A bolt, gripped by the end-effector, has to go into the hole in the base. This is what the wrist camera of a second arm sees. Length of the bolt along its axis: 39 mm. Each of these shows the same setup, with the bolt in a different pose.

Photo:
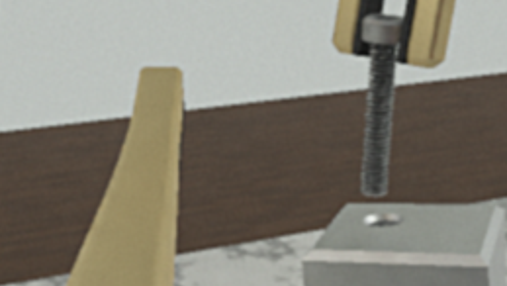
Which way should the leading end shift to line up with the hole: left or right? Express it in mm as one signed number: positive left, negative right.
-2

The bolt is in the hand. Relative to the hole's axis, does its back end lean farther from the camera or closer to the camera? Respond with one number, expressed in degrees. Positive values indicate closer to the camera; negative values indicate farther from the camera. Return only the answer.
5

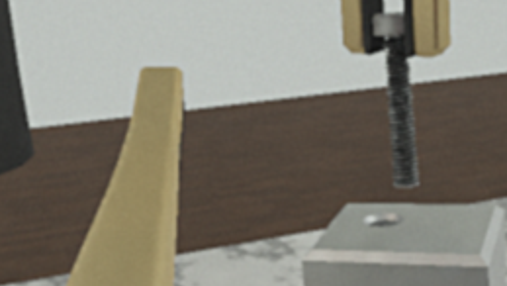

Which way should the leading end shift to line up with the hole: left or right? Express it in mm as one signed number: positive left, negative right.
6

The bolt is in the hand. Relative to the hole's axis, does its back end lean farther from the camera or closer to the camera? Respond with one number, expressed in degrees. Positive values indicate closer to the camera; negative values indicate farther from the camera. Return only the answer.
-4

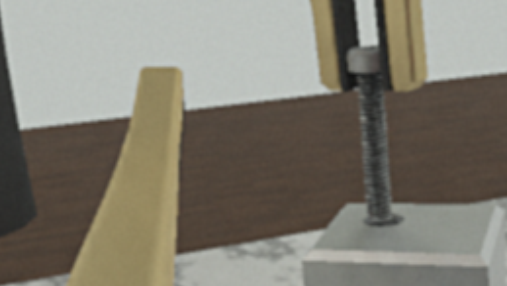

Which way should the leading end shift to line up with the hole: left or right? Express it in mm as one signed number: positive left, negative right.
-1

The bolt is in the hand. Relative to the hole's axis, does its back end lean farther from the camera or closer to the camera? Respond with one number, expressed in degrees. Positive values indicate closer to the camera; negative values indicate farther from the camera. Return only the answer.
0

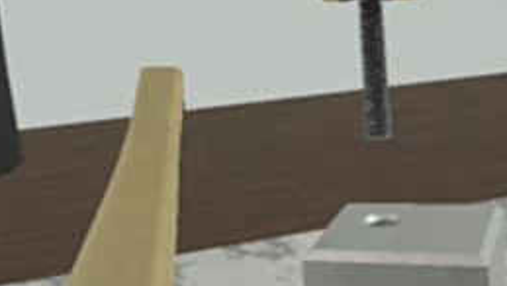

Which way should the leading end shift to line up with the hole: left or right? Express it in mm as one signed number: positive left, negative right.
0

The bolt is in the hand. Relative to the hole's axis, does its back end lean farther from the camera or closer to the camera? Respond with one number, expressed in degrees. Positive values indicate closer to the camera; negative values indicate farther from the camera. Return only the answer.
0

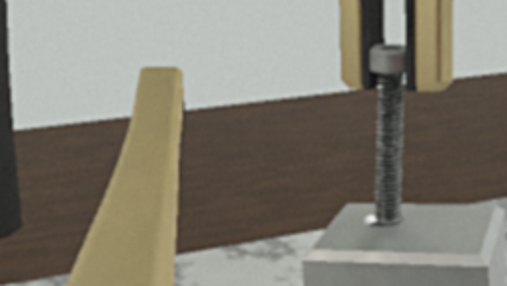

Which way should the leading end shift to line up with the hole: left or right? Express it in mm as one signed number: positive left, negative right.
1

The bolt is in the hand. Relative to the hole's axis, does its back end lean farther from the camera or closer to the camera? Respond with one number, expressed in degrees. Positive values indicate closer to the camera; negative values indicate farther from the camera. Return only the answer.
4

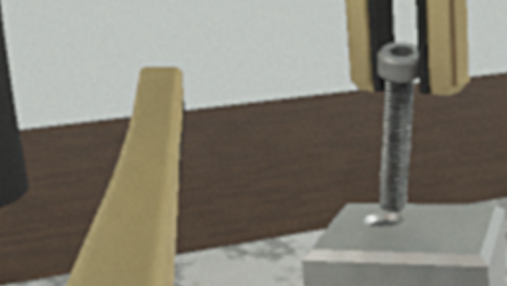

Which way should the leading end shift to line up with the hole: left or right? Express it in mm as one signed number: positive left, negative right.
2

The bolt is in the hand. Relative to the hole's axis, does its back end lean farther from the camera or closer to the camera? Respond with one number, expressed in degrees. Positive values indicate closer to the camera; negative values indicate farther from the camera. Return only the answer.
20

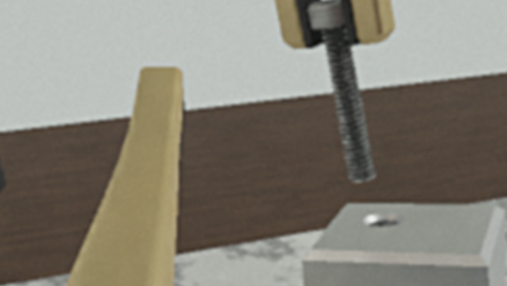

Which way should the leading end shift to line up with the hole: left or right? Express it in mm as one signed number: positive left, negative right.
-4

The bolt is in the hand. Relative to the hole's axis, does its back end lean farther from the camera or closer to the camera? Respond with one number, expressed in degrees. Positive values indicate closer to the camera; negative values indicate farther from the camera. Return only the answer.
4

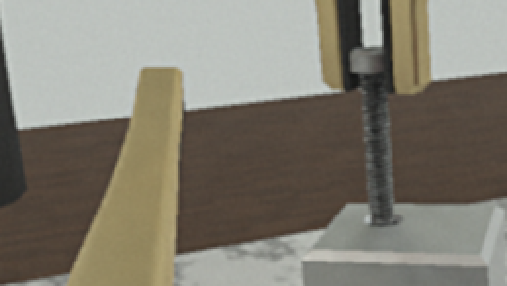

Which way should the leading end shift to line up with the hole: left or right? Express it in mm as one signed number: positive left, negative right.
0

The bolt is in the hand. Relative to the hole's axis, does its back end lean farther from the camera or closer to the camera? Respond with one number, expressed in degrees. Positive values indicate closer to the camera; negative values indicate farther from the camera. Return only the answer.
0
